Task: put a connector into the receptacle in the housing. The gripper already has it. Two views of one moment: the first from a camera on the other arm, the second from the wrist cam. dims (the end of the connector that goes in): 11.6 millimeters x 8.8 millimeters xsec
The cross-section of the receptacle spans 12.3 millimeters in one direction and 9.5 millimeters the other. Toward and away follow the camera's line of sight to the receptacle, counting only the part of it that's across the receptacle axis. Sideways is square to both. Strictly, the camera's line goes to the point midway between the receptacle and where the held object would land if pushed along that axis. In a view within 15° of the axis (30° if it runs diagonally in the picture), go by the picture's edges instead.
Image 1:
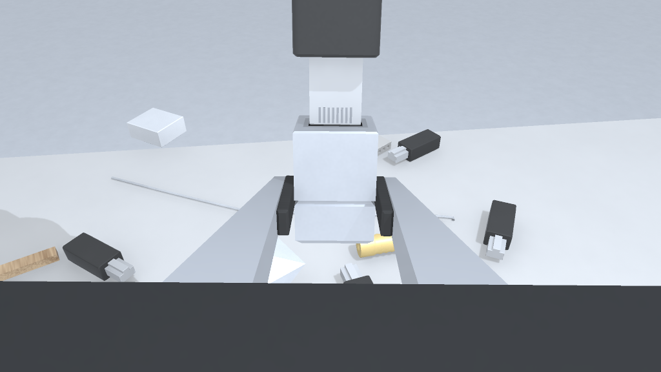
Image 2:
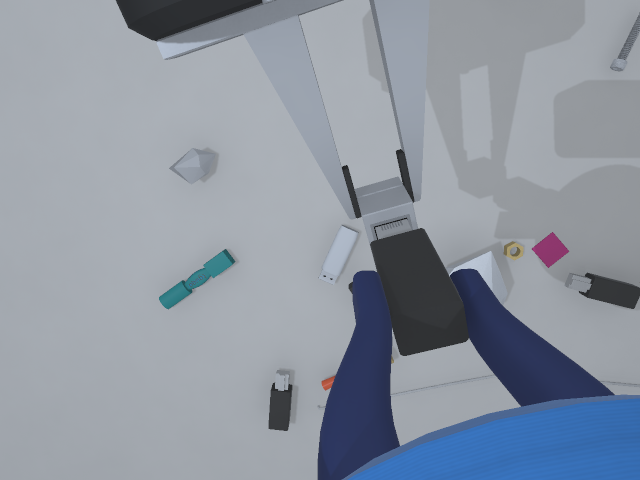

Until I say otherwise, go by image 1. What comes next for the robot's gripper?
It's lined up and straight, so push it straight in.
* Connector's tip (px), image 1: (335, 122)
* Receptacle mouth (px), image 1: (335, 122)
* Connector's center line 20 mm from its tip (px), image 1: (336, 31)
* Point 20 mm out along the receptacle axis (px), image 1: (336, 31)
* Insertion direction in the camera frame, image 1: [-0.01, 0.94, 0.35]
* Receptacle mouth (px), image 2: (392, 230)
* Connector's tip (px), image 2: (392, 230)
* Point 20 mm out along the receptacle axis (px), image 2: (403, 259)
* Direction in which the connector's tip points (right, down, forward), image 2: [-0.02, -0.48, 0.87]
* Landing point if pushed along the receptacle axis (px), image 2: (392, 230)
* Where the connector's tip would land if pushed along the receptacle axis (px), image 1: (335, 122)
